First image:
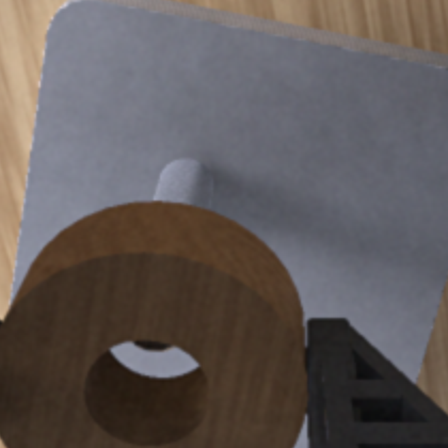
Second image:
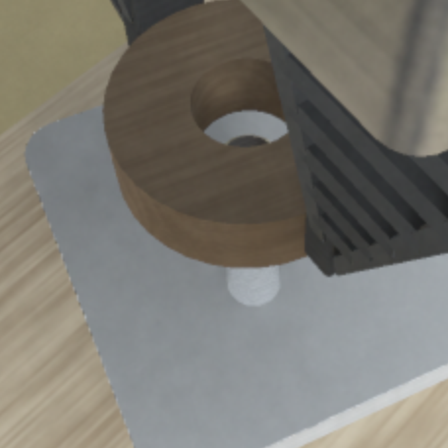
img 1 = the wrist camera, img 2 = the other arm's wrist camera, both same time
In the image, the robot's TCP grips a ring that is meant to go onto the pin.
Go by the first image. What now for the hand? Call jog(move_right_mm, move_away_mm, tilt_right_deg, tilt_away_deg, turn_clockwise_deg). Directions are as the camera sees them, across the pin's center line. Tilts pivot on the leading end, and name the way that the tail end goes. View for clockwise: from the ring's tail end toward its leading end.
jog(-1.0, -0.4, 0, 0, 0)
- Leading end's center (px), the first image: x=160, y=329
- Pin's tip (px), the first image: x=154, y=325
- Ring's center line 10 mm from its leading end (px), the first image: x=150, y=376
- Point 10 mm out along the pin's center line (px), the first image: x=144, y=371
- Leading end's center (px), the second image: x=248, y=152
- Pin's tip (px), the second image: x=248, y=158
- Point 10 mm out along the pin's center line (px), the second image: x=247, y=121
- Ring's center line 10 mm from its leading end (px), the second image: x=246, y=115
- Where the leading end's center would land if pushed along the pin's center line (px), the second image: x=248, y=152
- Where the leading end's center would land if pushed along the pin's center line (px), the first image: x=160, y=328
